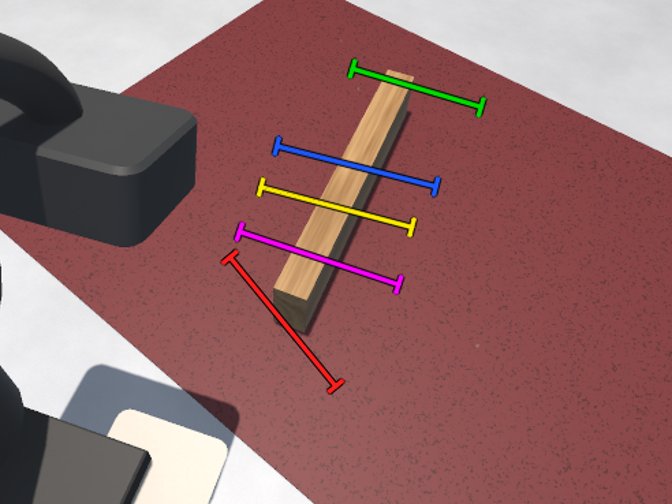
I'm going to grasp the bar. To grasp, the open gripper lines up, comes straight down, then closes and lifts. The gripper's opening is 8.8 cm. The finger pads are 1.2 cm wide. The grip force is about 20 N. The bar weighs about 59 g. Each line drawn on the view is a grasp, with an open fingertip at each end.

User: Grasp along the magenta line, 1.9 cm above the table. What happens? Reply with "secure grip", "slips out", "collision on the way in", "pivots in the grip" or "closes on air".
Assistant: secure grip
